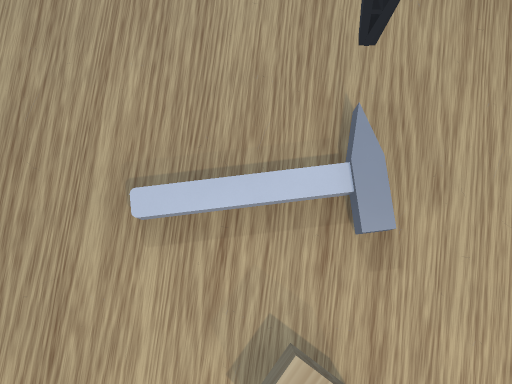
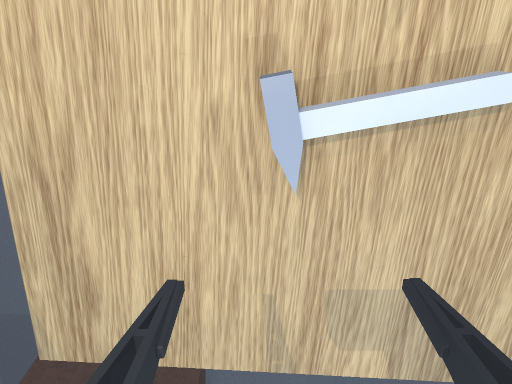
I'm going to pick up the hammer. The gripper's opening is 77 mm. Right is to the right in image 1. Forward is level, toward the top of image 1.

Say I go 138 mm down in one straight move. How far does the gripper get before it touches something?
All the way
